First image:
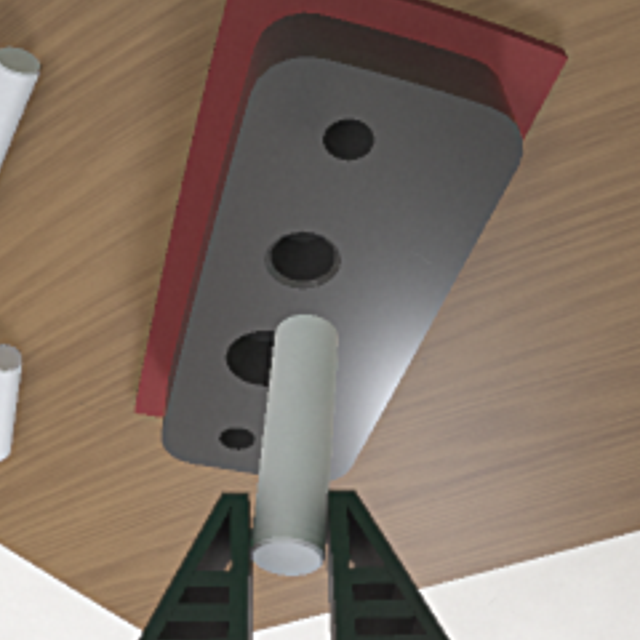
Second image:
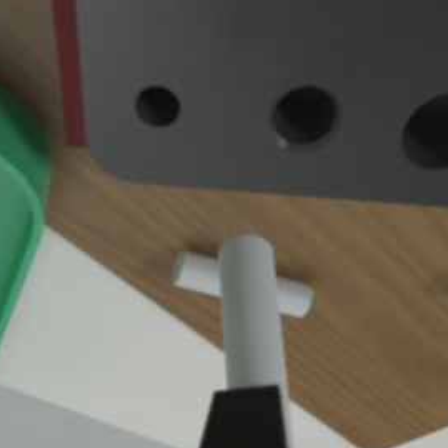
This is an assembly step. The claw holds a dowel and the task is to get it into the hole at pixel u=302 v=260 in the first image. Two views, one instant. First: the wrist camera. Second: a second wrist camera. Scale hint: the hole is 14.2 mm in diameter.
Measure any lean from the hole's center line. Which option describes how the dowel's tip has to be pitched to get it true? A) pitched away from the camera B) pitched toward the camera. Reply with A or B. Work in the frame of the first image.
A
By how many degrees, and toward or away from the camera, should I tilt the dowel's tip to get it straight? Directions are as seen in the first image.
2 degrees, away from the camera.
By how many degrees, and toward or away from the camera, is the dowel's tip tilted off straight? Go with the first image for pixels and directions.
2 degrees, toward the camera.
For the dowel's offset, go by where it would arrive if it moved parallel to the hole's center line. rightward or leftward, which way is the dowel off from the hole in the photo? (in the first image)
rightward
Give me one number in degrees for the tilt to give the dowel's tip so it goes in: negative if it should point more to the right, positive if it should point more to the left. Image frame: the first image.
+4°
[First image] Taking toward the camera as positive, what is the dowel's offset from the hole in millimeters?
15 mm
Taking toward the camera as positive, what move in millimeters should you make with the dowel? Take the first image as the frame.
-15 mm
